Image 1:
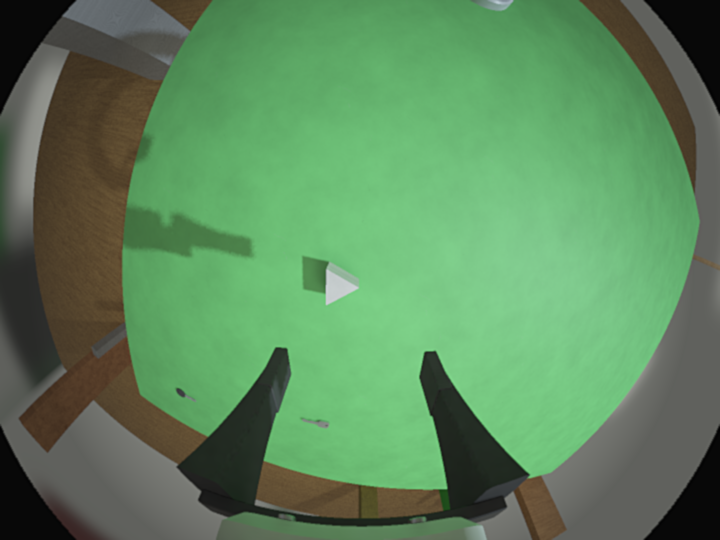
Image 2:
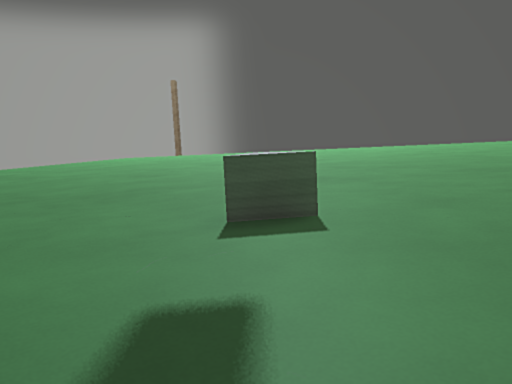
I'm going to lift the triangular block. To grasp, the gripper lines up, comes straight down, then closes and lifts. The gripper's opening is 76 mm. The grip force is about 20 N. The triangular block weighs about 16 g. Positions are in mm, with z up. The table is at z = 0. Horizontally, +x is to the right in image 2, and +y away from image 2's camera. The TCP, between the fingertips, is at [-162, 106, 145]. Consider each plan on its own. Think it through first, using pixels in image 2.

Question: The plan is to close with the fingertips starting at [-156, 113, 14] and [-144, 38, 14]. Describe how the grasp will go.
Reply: Open fingertips: [270, 177] and [314, 194]
Their height above the table: 14 mm
Way in: clear.
The fingers overlap it by 13 mm from their tips.
Width at the pads: 32 mm
Once gripped, the pads press on it head-on.
Weight: about 16 g
Center of mass: [266, 184], 7 mm horizontally from the middle of where it's gripped
The pads can hold that.
Answer: It's held firmly, and lifts cleanly.

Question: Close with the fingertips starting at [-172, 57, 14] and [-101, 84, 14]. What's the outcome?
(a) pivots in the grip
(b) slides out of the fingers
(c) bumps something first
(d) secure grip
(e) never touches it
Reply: Open fingertips: [233, 193] and [398, 178]
Their height above the table: 14 mm
Way in: clear.
The fingers overlap it by 14 mm from their tips.
They meet a corner or a slope.
That's too steep for friction to hold.
Answer: b

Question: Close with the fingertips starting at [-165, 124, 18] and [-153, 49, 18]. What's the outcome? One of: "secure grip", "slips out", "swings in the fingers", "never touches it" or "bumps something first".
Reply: Open fingertips: [252, 168] and [285, 180]
Their height above the table: 18 mm
Way in: clear.
The fingers overlap it by 9 mm from their tips.
Width at the pads: 32 mm
Once gripped, the pads press on it head-on.
Weight: about 16 g
Center of mass: [266, 184], 4 mm horizontally from the middle of where it's gripped
The pads can hold that.
Answer: secure grip
